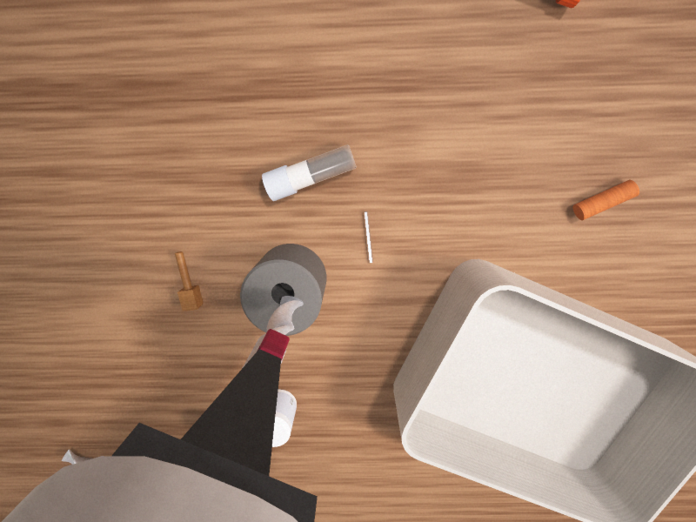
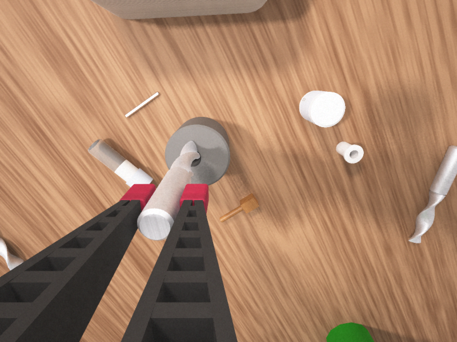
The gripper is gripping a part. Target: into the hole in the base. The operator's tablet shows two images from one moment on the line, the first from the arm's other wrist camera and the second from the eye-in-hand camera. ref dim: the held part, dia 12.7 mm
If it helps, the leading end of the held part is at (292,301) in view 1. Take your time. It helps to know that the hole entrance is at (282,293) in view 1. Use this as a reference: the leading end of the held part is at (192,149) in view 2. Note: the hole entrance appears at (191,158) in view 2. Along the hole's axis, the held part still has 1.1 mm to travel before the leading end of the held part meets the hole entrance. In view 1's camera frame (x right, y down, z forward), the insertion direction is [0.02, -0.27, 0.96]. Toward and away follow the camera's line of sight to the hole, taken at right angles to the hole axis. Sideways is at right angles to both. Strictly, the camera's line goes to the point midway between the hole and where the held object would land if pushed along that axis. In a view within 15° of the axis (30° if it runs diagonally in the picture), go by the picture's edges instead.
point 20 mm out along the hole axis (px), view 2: (188,167)
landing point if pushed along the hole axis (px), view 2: (193,149)
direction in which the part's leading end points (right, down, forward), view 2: [0.00, -0.35, 0.94]
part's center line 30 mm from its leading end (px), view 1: (282,323)
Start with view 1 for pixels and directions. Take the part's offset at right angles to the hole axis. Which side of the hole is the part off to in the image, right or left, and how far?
Right, 6.5 mm
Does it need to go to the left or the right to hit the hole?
left
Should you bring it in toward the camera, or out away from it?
In toward the camera
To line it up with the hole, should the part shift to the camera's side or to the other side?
the camera's side
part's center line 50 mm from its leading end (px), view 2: (179,176)
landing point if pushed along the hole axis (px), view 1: (292,300)
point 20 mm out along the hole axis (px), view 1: (275,307)
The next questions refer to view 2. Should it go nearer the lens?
No
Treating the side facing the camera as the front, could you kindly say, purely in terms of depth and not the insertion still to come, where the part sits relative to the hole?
In front of it
